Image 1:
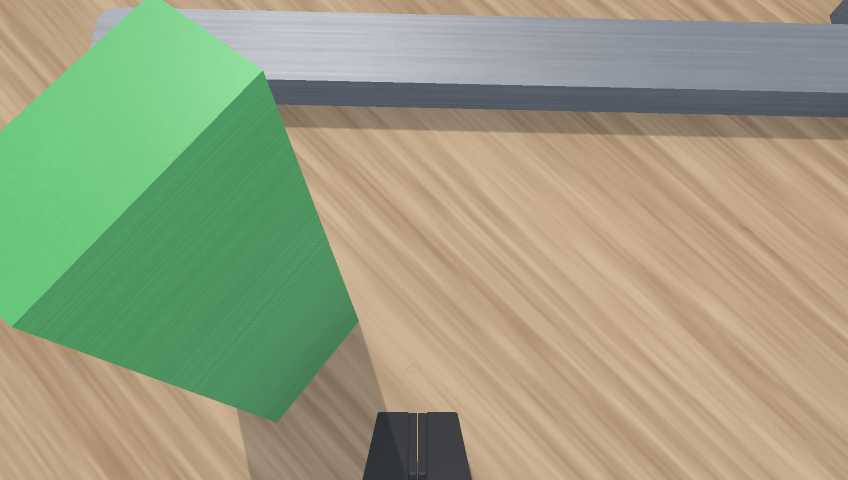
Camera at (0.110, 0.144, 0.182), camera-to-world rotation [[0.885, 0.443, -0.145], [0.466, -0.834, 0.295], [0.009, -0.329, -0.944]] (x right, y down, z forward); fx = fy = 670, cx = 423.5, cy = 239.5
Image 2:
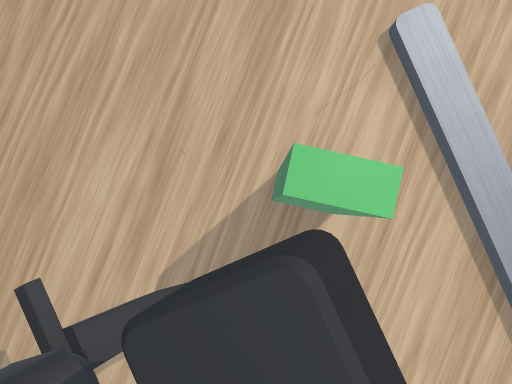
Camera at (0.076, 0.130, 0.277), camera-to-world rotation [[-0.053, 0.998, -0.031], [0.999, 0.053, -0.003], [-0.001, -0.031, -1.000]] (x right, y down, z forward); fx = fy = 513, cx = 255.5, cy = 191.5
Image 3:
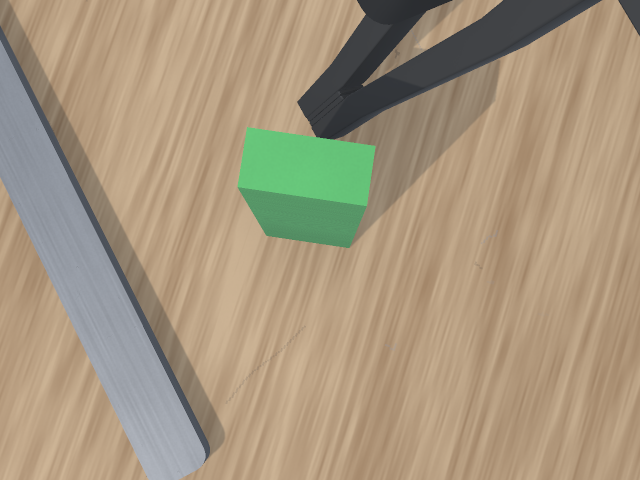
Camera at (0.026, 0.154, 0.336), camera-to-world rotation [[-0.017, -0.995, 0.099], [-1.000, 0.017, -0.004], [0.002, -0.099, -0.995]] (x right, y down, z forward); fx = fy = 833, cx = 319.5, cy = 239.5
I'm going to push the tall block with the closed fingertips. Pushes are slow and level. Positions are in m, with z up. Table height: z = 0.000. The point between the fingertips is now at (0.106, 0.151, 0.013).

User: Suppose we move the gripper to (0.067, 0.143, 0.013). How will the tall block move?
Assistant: It slides, and turns clockwise by about 40° (seen from above).

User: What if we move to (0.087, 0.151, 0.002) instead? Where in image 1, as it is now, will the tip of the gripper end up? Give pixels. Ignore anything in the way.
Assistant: (351, 404)

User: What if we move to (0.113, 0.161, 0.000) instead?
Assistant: (457, 417)

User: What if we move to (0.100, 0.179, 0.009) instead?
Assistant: (443, 328)

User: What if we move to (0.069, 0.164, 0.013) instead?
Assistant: (312, 322)

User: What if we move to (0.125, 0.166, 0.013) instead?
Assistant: (513, 417)
